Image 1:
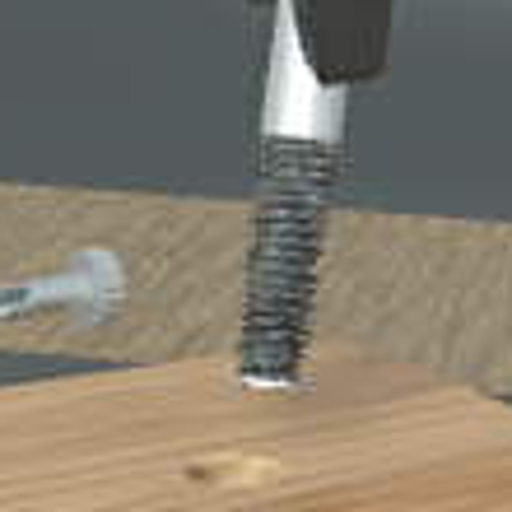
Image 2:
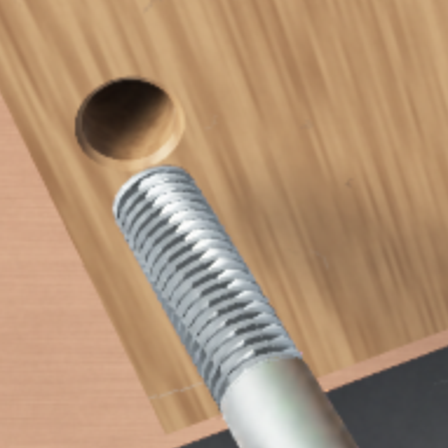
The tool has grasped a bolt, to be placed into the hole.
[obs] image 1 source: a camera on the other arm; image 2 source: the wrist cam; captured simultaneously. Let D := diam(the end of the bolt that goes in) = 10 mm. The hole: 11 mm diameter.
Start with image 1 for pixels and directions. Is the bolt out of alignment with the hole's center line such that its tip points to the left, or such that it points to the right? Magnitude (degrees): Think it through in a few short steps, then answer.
Tip at (267, 387)
30 mm back along its center line: (300, 139)
If it were straight, that would be at (276, 139)
The difference has a component of 24.4 px to the right
At about 8.48 px/mm, that's 24.4 / 8.48 = 2.9 mm
Its rear end leans asin(2.9 / 30) = 6° that way, so its tip points to the left
So: left, 6°

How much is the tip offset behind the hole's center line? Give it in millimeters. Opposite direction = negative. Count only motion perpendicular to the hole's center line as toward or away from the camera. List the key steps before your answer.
Image 1: tip at (267, 387), hole at (237, 471)
Image 2: tip at (152, 196), hole at (130, 124)
Let g be the gap along the axis, d the offset away from image 1's camera, and s the offset to the right in image 1
s ≈ 3.2 mm
In image 1 it looks 10.1 mm out along the axis: 0.95 g + 0.32 d = 10.1
In image 2 it looks 0.9 mm across the axis (right is positive): 0.91 d - 0.41 s = 0.9
Solving: g = 9.8 mm, d = 2.4 mm
So: 2.4

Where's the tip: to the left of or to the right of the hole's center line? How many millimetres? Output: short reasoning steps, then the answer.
Tip at (267, 387), hole at (237, 471)
Gap along the axis ≈ 9.8 mm
Pushed straight in, it lands at (264, 465)
Its miss has a component of 26.8 px to the right
Scale that way ≈ 8.35 px/mm
Offset = 26.8 / 8.35 = 3.2 mm
So: right, 3.2 mm

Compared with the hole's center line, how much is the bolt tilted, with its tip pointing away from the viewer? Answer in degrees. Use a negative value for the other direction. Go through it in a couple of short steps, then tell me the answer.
If it were straight, the bolt would be seen about 73° from end-on
It's seen about 91° from end-on
Its rear end leans 91 - 73 = 18° away from the viewer, so its tip points toward the viewer
So: -18
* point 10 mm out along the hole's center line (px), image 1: (239, 391)
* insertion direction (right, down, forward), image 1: [-0.06, 0.97, 0.25]
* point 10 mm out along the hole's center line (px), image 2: (138, 169)
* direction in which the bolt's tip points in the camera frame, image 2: [-0.46, -0.60, 0.66]
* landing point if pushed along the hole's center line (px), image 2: (143, 151)

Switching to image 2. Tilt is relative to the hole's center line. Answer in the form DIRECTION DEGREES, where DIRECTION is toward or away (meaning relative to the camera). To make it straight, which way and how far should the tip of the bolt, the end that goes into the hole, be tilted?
away 13

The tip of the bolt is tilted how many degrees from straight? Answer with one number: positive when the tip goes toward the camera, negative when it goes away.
+13°

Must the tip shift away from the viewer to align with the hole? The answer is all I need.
no
